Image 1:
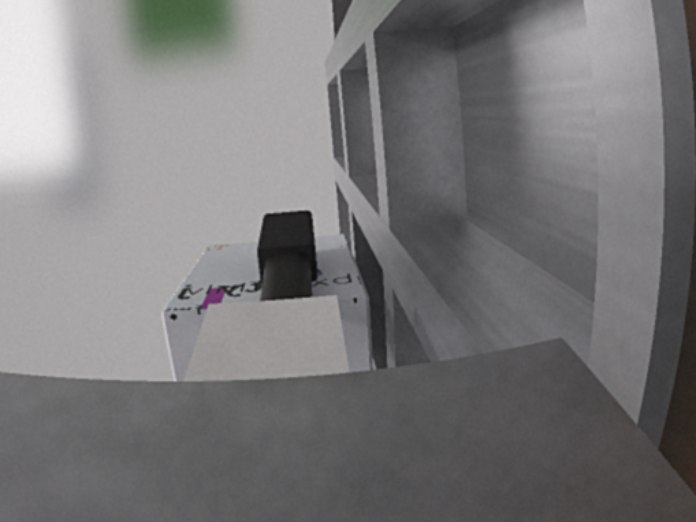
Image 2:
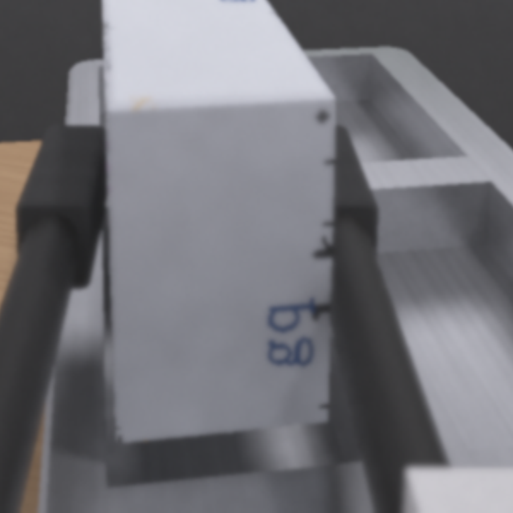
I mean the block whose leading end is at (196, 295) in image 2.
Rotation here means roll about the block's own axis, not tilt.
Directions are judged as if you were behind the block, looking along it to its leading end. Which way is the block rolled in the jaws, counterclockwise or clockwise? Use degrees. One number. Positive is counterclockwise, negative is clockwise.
7
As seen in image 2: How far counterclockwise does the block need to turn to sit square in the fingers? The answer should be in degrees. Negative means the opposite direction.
-7
